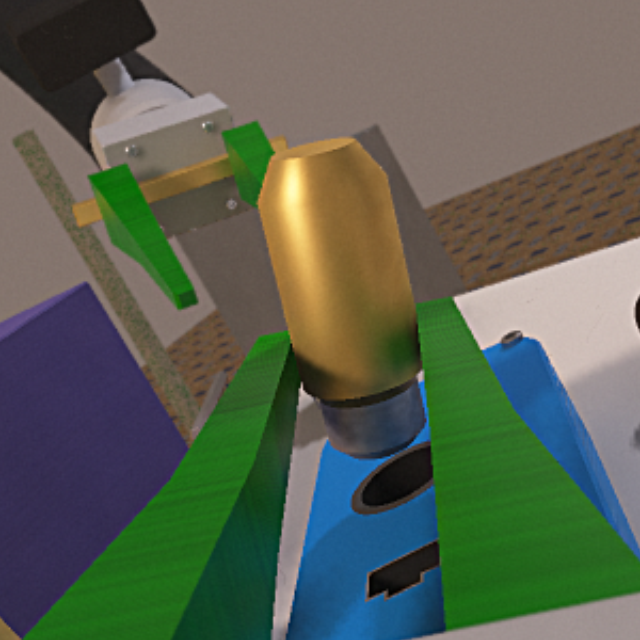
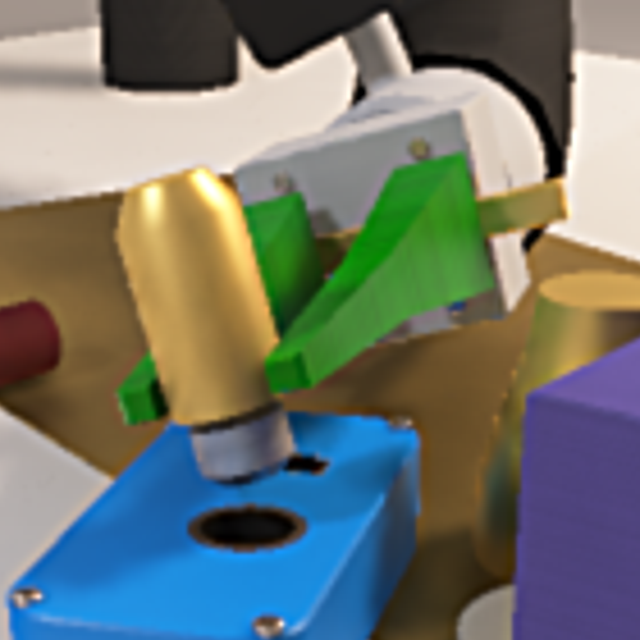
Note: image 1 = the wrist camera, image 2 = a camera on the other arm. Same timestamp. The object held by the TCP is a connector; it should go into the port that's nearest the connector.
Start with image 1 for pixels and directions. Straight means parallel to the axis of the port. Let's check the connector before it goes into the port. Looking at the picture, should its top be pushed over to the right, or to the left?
Left
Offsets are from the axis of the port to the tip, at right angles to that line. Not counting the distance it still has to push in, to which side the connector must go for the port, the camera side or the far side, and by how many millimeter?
To the far side, 3.6 mm.
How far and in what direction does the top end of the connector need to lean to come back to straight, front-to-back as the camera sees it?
6° away from the camera
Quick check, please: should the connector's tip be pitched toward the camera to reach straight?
Yes
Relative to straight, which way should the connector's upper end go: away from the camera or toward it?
Its upper end should go away from the camera.
